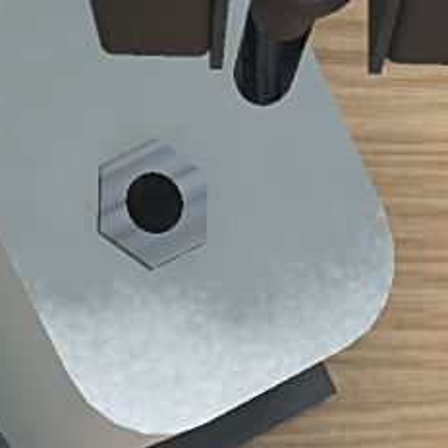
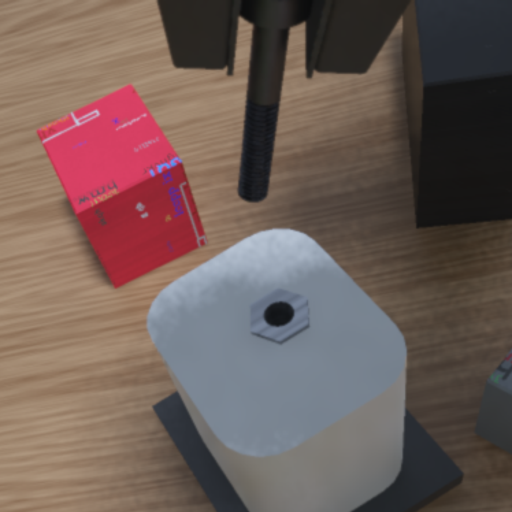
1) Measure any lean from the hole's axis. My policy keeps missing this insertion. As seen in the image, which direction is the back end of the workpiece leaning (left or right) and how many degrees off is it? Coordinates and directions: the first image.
Left, 15 degrees

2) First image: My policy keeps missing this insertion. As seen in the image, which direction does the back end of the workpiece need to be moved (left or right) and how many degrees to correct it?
Right, 15 degrees

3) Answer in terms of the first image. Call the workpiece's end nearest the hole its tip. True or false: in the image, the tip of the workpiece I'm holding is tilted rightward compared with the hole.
True

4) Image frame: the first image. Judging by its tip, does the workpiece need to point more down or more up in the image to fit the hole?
down

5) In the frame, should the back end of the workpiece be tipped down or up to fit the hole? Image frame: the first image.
up

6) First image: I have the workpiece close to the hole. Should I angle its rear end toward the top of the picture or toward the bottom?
Top

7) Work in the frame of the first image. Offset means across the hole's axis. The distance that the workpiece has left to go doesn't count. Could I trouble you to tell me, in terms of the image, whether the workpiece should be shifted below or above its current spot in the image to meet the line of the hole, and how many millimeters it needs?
Below, 1.2 mm

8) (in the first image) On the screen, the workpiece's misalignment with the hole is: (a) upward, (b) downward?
(a) upward

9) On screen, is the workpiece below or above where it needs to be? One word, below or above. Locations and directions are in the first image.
above
